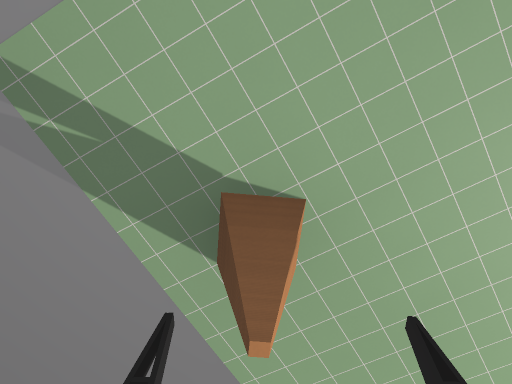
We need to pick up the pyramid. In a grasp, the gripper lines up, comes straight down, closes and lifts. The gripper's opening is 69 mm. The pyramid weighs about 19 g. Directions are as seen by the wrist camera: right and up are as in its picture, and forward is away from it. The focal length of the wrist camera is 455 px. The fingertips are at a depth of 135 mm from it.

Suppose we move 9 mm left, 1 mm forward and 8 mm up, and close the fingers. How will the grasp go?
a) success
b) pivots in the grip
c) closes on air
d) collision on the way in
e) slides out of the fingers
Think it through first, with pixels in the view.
Open fingertips: [144, 289] and [374, 292]
Their height above the table: 34 mm
Way in: clear.
The fingers overlap it by 23 mm from their tips.
Width at the pads: 15 mm
Once gripped, the pads press on it about 15° from head-on.
Weight: about 19 g
Center of mass: [259, 259], 0 mm horizontally from the middle of where it's gripped
The pads can hold that.
Answer: a

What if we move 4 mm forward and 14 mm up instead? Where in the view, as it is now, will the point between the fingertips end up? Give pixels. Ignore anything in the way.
[288, 272]

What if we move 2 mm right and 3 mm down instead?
[296, 331]

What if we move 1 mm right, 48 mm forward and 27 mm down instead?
[283, 354]

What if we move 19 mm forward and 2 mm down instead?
[285, 310]

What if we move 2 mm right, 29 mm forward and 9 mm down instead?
[290, 321]
